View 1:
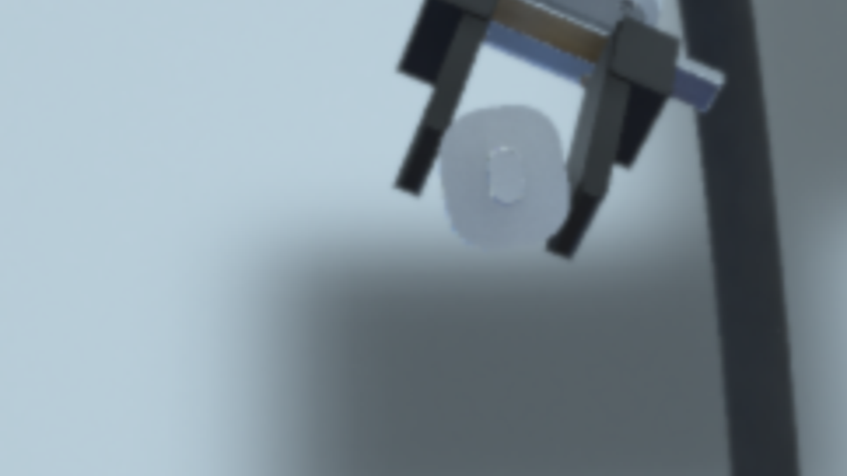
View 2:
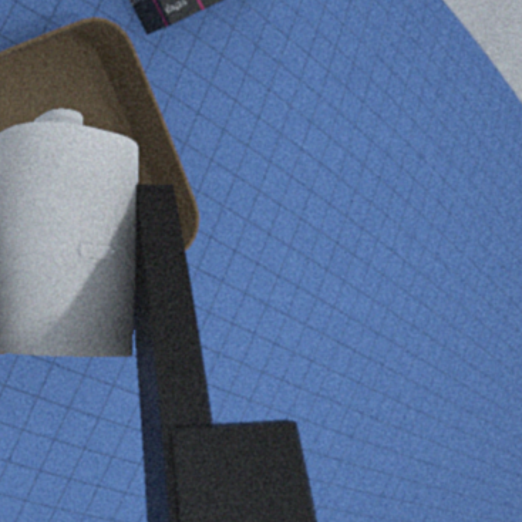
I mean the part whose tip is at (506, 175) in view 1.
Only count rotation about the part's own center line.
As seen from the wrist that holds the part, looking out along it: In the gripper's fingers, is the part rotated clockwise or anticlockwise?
Clockwise
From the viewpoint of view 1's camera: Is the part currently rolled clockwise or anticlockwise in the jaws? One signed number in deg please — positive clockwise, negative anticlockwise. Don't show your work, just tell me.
-31
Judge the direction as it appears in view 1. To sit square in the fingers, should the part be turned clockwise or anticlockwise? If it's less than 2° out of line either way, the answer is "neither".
Clockwise
